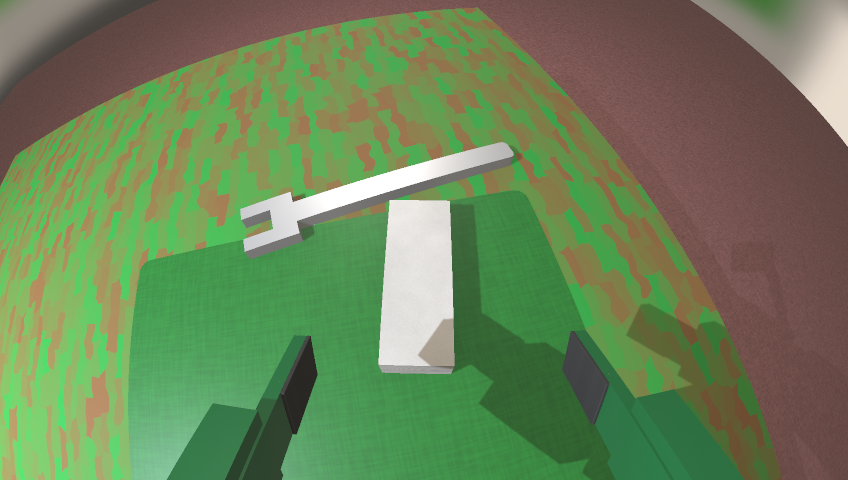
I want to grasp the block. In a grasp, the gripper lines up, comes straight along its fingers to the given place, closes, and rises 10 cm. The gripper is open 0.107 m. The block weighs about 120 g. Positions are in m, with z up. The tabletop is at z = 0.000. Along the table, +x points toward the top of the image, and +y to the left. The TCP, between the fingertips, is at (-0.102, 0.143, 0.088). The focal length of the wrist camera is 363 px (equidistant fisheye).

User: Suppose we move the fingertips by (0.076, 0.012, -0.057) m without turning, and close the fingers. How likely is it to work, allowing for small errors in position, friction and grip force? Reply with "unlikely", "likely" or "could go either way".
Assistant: could go either way

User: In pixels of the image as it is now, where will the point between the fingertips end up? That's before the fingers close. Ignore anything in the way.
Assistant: (416, 261)

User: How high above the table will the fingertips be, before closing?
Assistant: 0.031 m

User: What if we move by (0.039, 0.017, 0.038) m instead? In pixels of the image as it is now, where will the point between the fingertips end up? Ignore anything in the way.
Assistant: (401, 224)

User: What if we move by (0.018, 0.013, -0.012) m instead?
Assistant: (413, 326)
